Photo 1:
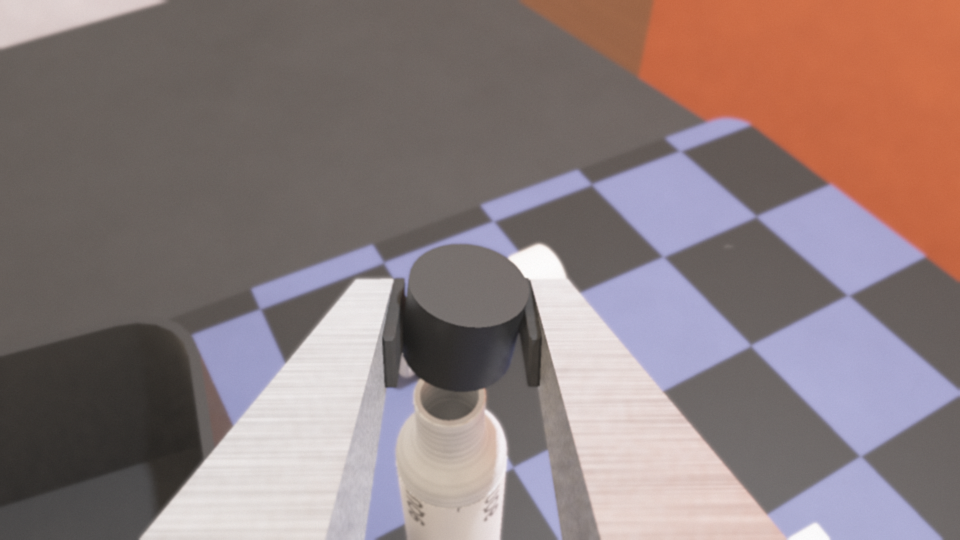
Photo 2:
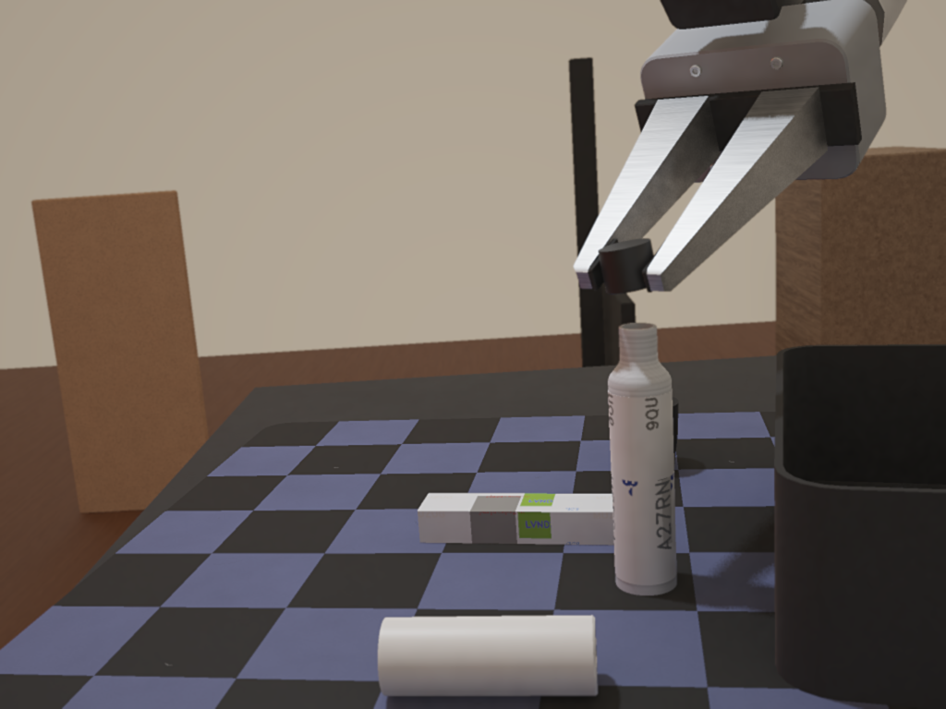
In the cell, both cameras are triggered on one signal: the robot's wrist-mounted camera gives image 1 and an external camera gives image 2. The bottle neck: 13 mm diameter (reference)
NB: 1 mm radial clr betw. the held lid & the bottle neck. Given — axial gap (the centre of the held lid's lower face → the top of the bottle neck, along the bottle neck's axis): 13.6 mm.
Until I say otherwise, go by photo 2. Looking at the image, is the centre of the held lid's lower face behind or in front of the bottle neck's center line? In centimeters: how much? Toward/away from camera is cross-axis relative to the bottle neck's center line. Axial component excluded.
0.05 cm behind
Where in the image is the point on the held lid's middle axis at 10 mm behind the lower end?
(626, 259)
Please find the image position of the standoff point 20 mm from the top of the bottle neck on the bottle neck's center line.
(635, 268)
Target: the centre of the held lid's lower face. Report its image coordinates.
(632, 287)
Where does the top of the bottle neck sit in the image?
(637, 326)
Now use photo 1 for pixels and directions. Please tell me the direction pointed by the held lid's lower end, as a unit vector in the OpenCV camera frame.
[-0.15, 0.74, 0.66]
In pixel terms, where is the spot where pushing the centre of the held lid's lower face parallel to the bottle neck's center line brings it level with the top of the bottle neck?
(457, 393)
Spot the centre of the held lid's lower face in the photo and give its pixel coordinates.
(456, 348)
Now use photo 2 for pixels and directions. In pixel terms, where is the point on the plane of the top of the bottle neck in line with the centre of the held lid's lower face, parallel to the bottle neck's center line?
(633, 326)
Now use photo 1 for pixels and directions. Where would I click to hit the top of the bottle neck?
(449, 394)
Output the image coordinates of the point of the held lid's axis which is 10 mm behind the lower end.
(464, 306)
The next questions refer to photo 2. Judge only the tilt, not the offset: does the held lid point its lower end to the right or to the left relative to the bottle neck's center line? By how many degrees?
9° right
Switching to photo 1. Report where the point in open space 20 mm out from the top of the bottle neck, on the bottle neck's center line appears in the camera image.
(447, 325)
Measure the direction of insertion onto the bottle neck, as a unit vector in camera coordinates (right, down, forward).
[-0.02, 0.67, 0.74]
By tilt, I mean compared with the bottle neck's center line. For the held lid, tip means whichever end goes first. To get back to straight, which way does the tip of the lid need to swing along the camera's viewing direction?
Away from the camera
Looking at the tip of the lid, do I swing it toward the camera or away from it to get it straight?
Away
